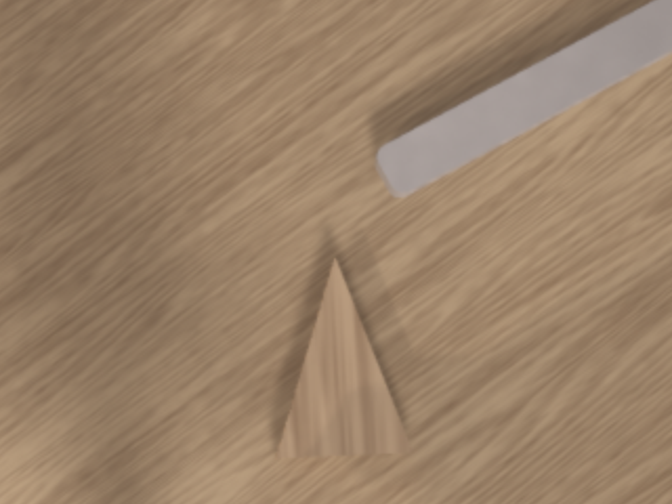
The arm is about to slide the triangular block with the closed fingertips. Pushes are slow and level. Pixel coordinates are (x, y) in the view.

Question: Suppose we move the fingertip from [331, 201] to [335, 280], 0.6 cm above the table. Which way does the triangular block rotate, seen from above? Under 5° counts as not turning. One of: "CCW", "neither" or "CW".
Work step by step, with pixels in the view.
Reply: In the view, it goes mostly down.
The center of mass is at [340, 389].
The push's line passes through the center of mass.
Pushing down, through the center of mass, slides it with almost no turn.
Answer: neither
